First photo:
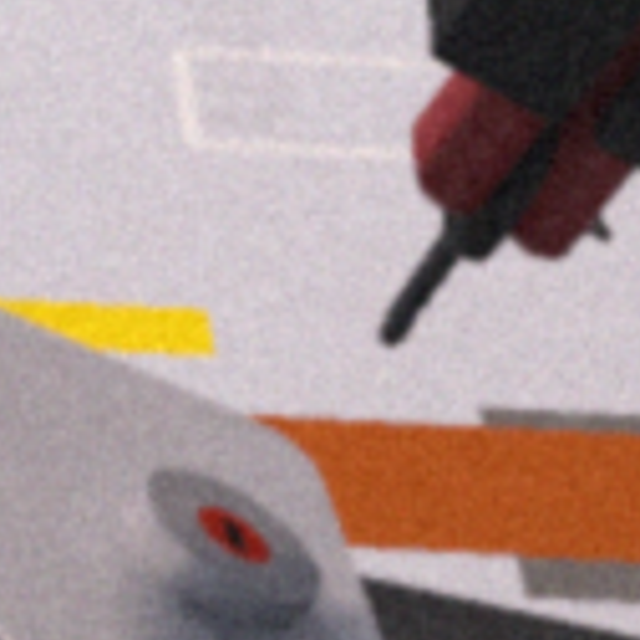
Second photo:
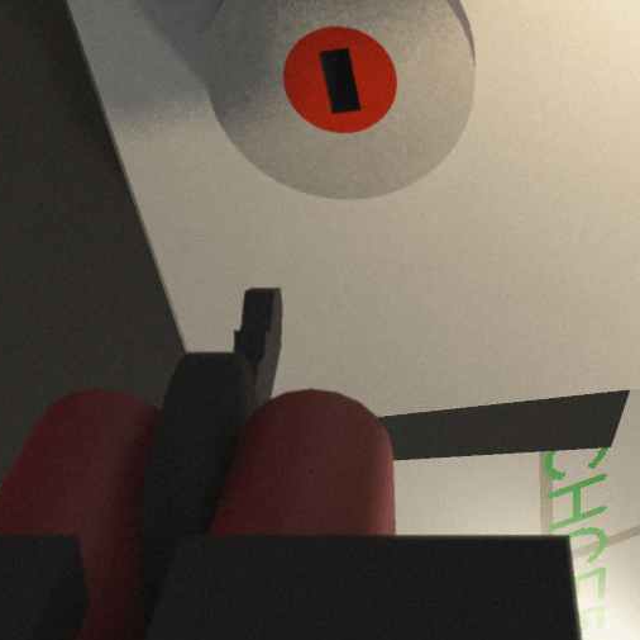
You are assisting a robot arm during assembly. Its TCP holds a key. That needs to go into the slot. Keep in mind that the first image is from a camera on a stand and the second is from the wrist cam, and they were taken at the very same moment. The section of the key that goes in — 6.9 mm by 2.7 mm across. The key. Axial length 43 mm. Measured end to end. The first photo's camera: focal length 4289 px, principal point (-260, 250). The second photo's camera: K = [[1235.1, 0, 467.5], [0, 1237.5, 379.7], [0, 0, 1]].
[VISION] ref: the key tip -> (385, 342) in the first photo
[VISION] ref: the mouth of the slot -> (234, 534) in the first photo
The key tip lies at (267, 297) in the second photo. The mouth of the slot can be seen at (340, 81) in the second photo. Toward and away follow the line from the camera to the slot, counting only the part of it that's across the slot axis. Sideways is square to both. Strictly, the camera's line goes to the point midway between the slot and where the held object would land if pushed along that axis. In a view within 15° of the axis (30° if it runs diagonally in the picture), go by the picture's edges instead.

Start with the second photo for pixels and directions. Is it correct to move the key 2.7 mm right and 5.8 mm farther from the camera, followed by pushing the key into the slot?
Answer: Not yet. That move goes the wrong way. Roll the key 8° counterclockwise, as seen from its tail end. Shift the key 2.7 mm right and 5.8 mm closer to the camera. Then guide it straight in.
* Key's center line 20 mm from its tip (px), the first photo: (459, 234)
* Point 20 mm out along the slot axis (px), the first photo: (305, 430)
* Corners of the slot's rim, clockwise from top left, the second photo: (318, 51), (348, 47), (361, 110), (332, 113)
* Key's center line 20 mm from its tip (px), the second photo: (235, 438)
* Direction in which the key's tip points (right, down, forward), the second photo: [0.00, -0.62, 0.79]
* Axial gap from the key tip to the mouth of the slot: 36.1 mm
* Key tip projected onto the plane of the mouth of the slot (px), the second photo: (307, 120)
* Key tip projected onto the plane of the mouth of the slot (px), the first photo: (255, 530)
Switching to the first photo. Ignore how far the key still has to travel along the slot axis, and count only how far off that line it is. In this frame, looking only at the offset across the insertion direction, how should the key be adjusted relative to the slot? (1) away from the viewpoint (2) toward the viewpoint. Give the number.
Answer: 2
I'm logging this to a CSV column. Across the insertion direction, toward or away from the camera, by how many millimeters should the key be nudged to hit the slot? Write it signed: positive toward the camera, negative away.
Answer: 6.0
